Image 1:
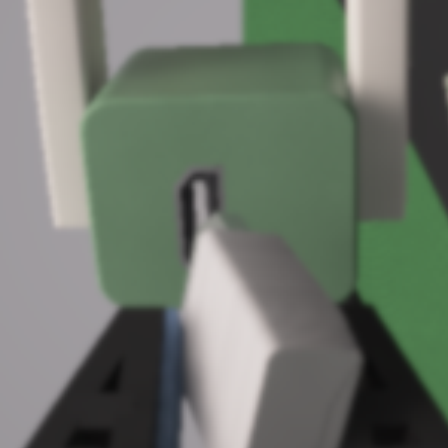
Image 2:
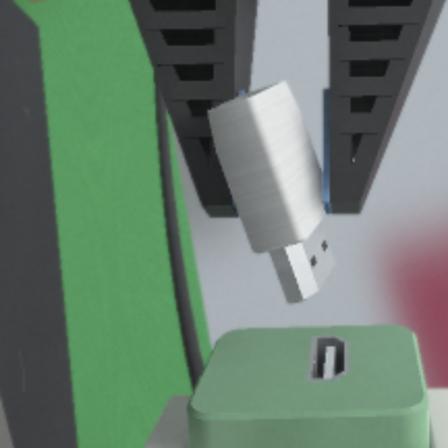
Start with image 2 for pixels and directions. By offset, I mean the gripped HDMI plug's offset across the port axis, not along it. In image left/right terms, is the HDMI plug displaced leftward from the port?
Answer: Yes
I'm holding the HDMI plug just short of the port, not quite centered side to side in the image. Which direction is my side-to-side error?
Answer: Leftward.
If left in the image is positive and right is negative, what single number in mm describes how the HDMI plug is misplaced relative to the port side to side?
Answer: +1.9 mm
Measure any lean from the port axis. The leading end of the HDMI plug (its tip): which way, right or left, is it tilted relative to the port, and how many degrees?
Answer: Right, 18°
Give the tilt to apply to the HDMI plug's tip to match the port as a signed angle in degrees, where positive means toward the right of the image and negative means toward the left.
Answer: -18°
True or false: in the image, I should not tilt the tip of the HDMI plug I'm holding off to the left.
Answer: False
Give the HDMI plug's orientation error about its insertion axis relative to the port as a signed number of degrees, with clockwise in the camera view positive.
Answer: 14°
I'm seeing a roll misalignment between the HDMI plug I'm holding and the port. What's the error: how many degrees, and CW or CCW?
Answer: 14° CW
